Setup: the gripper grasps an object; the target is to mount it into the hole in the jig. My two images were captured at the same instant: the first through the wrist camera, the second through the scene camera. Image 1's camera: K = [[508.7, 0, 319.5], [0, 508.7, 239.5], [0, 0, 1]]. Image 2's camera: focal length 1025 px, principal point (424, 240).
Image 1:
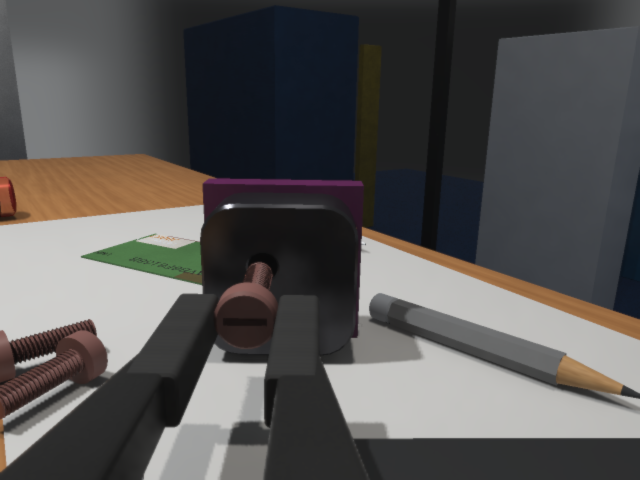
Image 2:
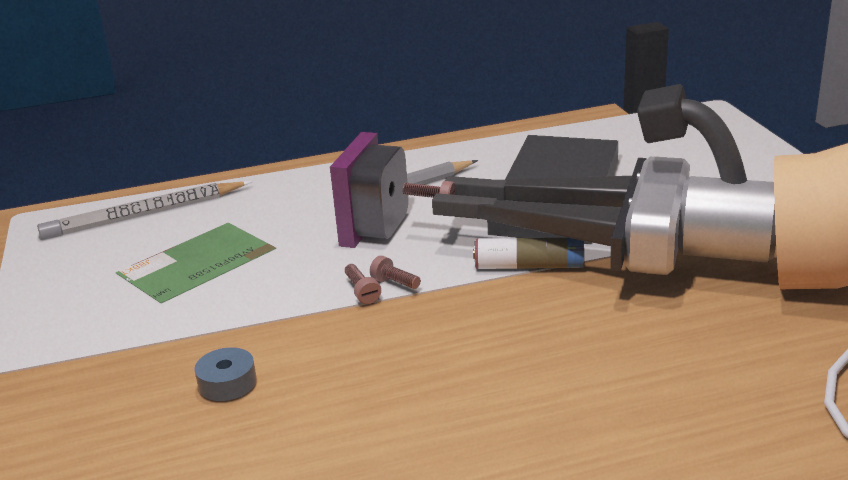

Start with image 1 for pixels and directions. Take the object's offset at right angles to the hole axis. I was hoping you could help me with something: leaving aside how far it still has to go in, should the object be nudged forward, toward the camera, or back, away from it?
back
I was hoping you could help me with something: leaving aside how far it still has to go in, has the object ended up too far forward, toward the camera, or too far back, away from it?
forward
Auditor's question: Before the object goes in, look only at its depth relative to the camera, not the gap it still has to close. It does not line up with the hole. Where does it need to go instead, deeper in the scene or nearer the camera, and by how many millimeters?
Deeper in the scene, 0.8 mm
